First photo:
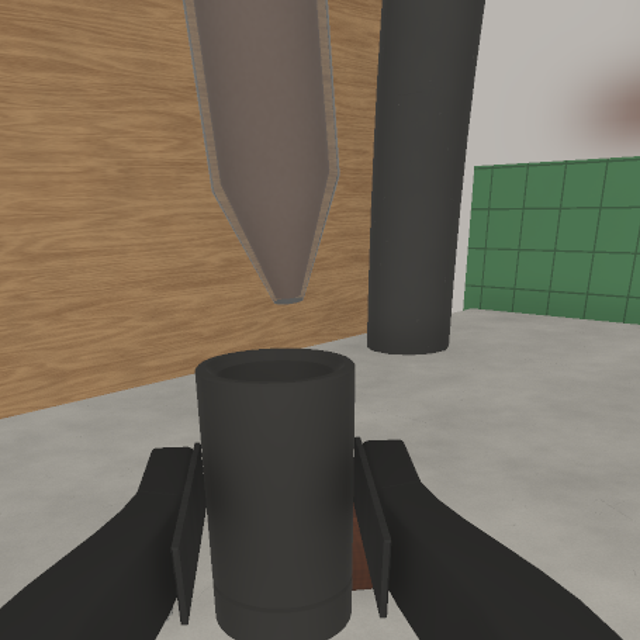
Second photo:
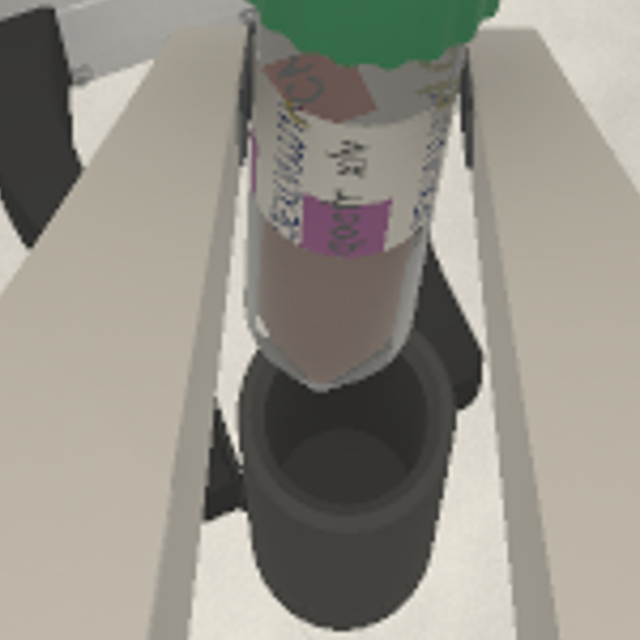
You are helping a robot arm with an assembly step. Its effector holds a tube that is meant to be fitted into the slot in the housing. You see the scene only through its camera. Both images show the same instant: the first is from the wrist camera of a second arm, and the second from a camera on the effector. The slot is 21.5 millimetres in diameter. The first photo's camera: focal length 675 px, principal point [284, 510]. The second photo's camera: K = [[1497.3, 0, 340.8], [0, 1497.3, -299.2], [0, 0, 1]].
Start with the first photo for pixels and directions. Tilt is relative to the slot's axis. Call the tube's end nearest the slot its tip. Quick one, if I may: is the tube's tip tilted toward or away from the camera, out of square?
Away
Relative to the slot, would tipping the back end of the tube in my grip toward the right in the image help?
Yes
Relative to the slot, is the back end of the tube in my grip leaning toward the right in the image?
No
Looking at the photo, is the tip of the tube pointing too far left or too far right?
It's pointing too far right.
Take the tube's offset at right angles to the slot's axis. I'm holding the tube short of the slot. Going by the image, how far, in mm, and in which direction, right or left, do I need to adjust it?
2.7 mm, left
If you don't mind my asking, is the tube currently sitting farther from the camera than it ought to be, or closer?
closer
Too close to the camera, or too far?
Too close.
